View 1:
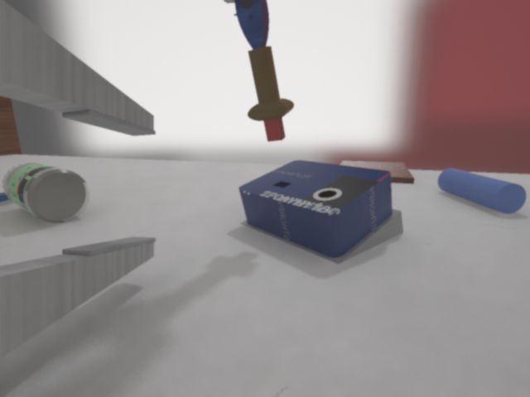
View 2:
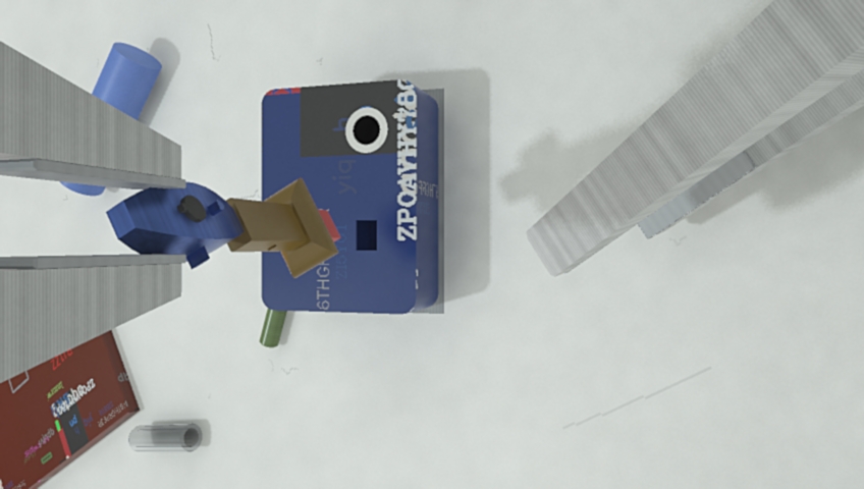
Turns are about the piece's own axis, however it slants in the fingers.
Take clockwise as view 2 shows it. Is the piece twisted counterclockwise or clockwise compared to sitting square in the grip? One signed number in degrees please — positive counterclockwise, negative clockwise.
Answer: +28

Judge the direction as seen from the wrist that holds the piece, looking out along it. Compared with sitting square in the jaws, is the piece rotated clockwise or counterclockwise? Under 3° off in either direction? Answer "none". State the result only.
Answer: counterclockwise

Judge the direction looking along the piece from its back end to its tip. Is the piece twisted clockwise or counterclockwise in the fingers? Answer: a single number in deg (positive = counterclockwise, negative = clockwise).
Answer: +28
